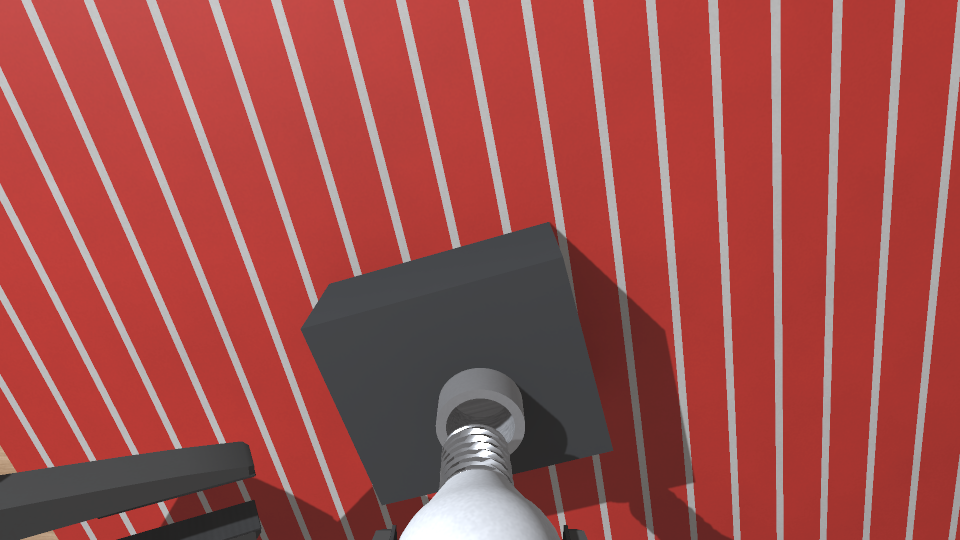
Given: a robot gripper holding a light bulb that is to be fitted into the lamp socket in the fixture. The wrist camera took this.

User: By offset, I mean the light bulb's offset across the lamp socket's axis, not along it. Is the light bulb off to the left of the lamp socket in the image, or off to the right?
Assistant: It's off to the left.
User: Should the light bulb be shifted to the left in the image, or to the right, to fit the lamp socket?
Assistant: It should be shifted to the right.
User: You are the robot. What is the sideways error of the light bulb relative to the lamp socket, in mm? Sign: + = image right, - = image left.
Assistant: -1.3 mm
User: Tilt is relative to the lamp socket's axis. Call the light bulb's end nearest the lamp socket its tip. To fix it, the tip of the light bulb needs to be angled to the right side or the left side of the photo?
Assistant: It needs to be angled to the right side.
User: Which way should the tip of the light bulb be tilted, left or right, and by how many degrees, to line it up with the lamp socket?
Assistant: Right, 2 degrees
